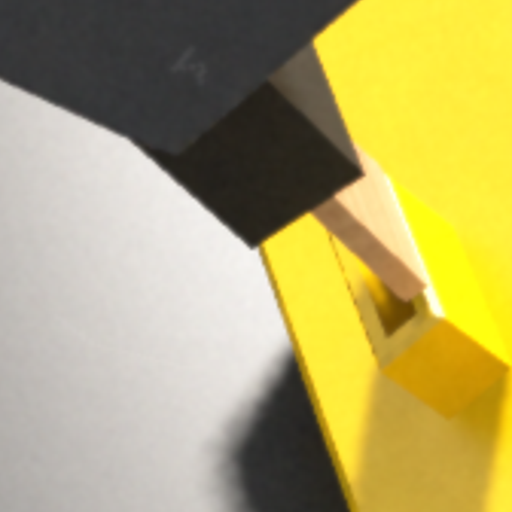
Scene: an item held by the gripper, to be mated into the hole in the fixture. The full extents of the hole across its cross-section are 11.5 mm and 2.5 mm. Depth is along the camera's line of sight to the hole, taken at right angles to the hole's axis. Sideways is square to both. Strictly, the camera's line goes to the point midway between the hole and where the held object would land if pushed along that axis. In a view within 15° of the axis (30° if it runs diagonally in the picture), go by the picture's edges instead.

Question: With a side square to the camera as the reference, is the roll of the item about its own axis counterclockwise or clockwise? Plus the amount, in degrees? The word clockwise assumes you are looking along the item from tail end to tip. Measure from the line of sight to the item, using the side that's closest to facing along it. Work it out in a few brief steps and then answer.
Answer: Across its tip, its midline runs from (384,243) to (406,229)
Square to the camera, that would run from (386,246) to (405,226)
So it's rolled about 18° clockwise
=> Clockwise, 18°
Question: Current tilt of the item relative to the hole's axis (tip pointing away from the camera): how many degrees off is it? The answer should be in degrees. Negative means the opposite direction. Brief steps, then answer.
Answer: If it were straight, the item would be seen about 54° from end-on
It's seen about 46° from end-on
Its tail end leans 54 - 46 = 8° toward the camera, so its tip points away from the camera
=> 8
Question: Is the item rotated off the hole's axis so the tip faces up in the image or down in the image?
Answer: Down
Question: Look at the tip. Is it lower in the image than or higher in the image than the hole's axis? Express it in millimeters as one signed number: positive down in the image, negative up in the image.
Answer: -2.2
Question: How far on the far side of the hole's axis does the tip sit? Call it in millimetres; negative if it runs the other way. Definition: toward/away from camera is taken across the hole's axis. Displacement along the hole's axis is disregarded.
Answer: -0.4
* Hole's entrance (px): (379,268)
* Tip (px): (395,236)
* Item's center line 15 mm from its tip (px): (258,105)
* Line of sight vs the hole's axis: 54°
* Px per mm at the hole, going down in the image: 16.3
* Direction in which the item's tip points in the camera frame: [0.41, 0.47, 0.78]
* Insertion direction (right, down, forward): [0.54, 0.46, 0.70]
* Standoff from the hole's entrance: 0.7 mm
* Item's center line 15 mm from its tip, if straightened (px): (228,109)
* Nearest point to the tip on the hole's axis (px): (371,262)
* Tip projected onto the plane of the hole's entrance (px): (403,242)
